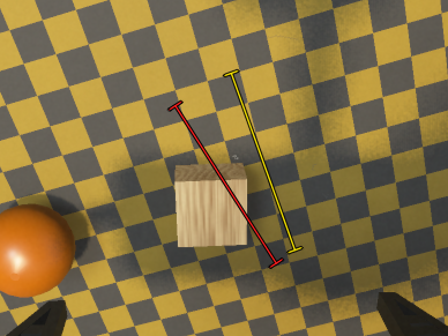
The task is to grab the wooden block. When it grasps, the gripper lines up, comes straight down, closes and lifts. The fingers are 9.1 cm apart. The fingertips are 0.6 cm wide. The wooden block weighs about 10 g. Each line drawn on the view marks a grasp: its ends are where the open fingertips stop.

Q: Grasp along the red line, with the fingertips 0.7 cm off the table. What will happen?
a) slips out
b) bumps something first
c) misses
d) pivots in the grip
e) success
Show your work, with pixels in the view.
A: Open fingertips: (175, 105) and (276, 263)
Way in: clear.
The fingers overlap it by 1.1 cm from their tips.
They meet a corner or a slope.
That's too steep for friction to hold.
Answer: a
